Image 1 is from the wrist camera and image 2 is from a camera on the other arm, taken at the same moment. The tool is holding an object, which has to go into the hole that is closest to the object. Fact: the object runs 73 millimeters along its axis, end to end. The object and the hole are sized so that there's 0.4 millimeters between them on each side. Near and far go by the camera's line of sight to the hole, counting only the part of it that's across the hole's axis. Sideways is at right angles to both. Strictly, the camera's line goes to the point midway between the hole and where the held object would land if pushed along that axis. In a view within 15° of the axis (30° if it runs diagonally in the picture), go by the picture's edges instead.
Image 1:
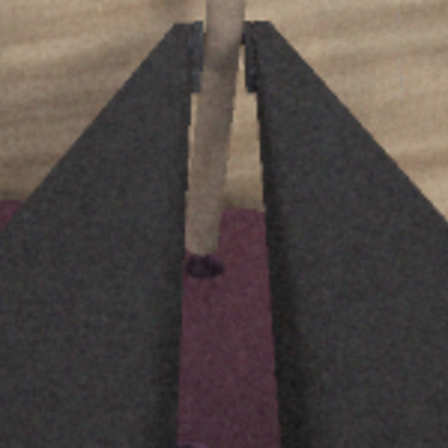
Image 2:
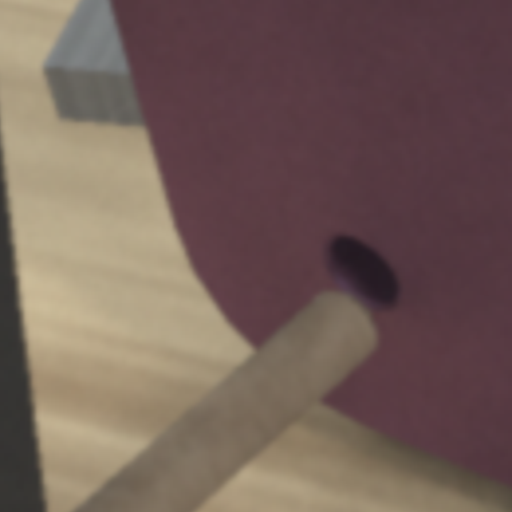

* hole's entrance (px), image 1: (204, 266)
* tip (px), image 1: (200, 248)
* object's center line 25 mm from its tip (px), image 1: (211, 145)
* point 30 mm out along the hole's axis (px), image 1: (200, 140)
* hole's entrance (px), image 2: (361, 273)
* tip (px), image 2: (356, 314)
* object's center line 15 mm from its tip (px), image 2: (243, 415)
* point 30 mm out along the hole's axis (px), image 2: (156, 492)
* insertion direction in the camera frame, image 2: [0.53, -0.68, 0.51]
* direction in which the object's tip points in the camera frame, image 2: [0.61, -0.64, 0.46]
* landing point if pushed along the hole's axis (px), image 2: (373, 295)
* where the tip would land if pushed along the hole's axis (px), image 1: (200, 259)
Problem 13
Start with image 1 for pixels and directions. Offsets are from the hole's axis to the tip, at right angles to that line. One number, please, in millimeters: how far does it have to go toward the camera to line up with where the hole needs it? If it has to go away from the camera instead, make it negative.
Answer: +2 mm
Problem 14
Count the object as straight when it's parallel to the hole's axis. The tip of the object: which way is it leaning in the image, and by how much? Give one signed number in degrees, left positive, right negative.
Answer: 6°
